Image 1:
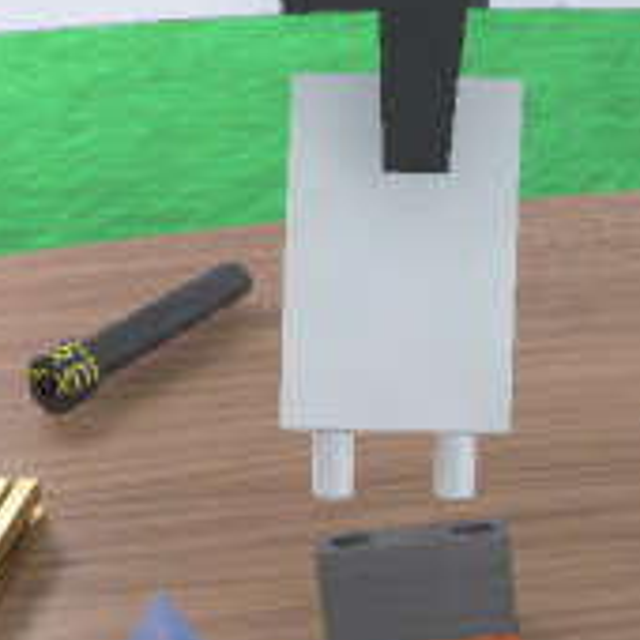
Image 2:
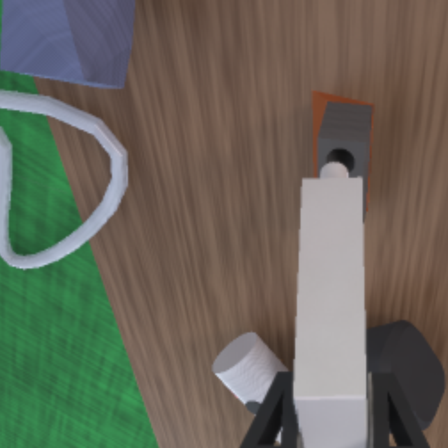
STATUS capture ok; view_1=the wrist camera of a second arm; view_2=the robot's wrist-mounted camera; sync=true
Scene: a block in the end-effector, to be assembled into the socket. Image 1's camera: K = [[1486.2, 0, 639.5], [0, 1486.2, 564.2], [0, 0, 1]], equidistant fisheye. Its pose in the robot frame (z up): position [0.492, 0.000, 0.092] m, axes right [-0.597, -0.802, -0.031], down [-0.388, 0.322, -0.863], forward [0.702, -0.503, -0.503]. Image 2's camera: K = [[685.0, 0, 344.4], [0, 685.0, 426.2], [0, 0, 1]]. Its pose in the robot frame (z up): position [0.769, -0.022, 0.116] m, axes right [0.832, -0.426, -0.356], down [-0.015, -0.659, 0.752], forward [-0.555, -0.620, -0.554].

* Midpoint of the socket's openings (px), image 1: [412, 534]
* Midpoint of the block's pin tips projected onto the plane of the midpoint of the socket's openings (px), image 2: [339, 188]
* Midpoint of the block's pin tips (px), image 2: [336, 204]
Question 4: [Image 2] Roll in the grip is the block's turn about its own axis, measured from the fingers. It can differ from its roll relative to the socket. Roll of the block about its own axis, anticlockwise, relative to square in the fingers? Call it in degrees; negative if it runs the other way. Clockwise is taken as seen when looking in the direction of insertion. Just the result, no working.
3
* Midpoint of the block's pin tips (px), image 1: [393, 497]
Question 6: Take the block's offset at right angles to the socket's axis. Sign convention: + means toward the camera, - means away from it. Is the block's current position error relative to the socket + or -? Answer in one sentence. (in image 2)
The error is +.
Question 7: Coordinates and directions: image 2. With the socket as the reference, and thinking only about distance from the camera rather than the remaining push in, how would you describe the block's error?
Closer to the camera than the target
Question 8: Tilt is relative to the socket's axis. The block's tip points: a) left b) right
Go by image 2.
a
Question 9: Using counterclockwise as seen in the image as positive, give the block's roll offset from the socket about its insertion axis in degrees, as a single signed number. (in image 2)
3
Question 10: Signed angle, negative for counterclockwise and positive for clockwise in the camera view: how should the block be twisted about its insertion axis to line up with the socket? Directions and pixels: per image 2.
3°
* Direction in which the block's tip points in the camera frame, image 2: [0.00, -0.87, 0.49]
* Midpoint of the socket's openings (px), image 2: [339, 196]
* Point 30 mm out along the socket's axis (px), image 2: [321, 279]
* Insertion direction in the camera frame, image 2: [0.13, -0.80, 0.58]
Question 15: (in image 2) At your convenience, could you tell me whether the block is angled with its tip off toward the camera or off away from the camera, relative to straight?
Toward
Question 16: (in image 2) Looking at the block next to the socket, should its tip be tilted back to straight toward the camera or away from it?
Its tip should be tilted back away from the camera.
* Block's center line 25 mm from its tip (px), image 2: [335, 286]
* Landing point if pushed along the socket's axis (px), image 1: [397, 536]
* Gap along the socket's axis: 6.2 mm
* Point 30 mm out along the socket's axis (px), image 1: [392, 343]
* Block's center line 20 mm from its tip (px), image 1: [396, 367]
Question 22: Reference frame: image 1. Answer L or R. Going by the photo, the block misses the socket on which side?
L
